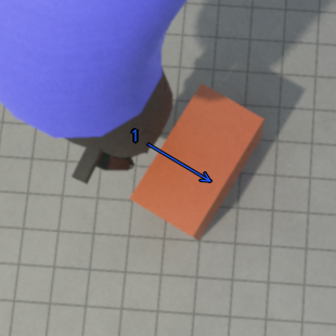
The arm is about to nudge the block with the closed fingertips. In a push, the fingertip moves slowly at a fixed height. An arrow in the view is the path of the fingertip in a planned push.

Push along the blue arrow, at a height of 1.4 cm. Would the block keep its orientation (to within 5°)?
No.
